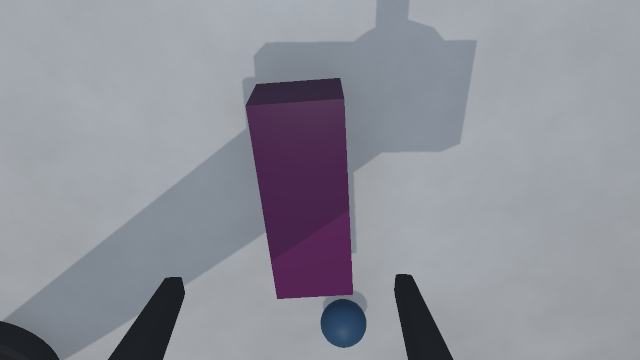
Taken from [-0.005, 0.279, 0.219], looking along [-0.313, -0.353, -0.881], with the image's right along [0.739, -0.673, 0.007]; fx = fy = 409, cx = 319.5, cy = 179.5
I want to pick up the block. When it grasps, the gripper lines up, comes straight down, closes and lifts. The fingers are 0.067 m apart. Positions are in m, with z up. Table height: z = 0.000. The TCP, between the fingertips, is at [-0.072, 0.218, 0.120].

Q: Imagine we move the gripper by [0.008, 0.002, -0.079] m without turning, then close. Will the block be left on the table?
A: Yes.

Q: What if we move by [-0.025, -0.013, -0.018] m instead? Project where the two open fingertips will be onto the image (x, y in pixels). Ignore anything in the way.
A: [183, 305] and [357, 303]

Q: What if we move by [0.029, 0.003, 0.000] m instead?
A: [239, 228] and [468, 226]

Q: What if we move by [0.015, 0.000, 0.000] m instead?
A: [215, 259] and [434, 256]

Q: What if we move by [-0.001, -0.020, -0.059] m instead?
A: [251, 221] and [397, 219]
